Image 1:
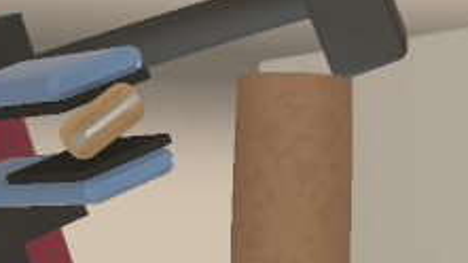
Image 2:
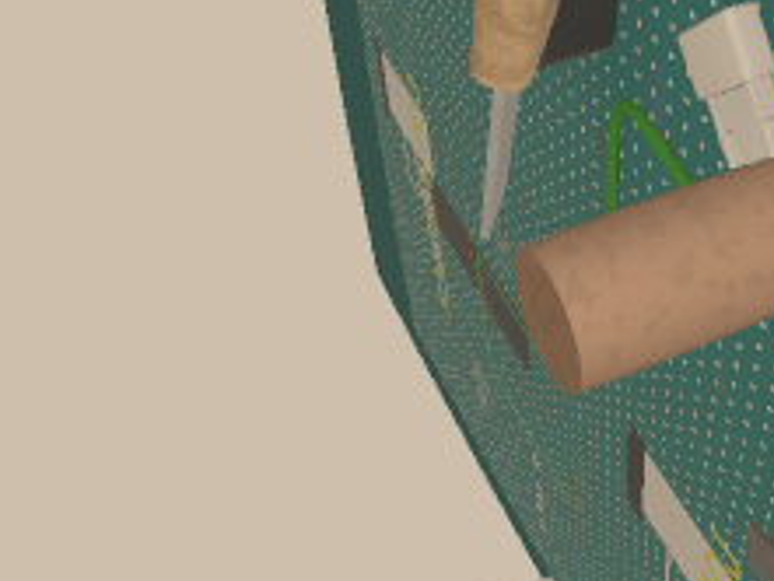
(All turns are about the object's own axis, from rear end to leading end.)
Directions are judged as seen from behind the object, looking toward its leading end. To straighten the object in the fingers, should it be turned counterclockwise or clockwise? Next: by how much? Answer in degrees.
20 degrees counterclockwise

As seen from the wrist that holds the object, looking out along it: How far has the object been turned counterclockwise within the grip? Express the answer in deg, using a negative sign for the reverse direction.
-20

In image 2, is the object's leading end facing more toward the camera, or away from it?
away
